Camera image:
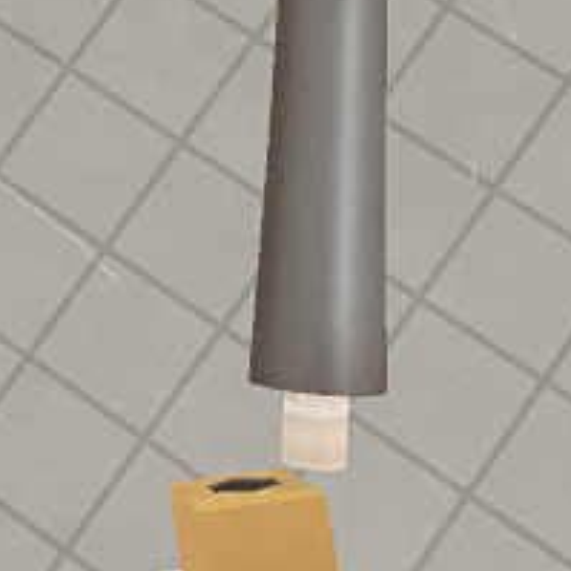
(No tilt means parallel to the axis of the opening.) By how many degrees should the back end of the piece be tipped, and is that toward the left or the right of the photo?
11°, toward the left.
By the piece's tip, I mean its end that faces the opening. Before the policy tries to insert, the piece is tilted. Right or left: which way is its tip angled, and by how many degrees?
Left, 11 degrees
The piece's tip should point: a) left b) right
b
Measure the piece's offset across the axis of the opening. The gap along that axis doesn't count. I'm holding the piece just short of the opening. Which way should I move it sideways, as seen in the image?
Left.
